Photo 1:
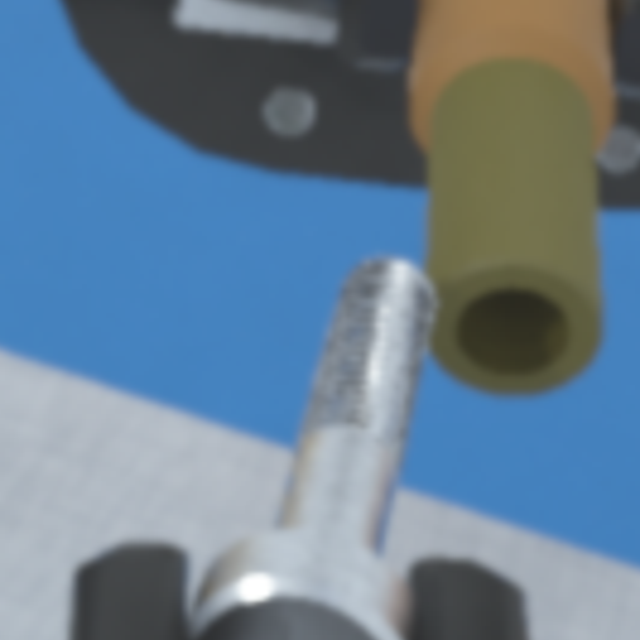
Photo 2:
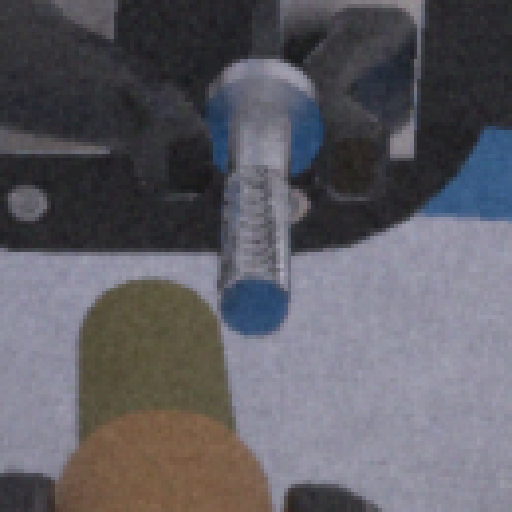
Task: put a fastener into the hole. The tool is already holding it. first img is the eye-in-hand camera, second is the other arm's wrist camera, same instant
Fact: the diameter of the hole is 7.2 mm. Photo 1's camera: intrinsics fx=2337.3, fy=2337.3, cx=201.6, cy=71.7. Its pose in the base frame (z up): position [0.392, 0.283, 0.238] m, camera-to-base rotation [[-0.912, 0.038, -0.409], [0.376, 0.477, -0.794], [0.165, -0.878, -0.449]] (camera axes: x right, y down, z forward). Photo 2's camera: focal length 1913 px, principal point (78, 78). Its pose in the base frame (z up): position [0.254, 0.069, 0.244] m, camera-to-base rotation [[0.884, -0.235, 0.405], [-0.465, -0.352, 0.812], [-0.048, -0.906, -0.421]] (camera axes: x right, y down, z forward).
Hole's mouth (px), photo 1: (512, 332)
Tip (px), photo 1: (387, 297)
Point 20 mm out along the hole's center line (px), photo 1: (514, 561)
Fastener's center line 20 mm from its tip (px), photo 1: (341, 485)
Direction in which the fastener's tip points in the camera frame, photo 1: [0.20, -0.43, 0.88]
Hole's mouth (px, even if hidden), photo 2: (149, 342)
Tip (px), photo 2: (253, 306)
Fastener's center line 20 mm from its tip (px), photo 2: (258, 188)
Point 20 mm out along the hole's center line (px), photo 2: (141, 243)
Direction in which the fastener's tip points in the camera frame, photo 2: [-0.11, 0.41, -0.90]
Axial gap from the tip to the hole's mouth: 1.4 mm
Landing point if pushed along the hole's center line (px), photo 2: (254, 314)
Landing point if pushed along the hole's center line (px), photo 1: (388, 283)
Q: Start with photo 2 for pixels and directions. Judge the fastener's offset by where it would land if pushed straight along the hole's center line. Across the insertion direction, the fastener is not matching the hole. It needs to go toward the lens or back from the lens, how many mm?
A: Back from the lens, 1.2 mm.
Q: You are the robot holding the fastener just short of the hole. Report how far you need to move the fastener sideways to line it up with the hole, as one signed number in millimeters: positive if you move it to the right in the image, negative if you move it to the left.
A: -8.5 mm
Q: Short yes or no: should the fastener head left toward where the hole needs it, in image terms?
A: Yes
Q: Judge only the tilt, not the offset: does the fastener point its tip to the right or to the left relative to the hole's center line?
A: Left
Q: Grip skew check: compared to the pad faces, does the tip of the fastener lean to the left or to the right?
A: Left
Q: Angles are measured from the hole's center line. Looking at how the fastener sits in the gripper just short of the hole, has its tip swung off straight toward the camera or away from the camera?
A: Its tip has swung 6° away from the camera.
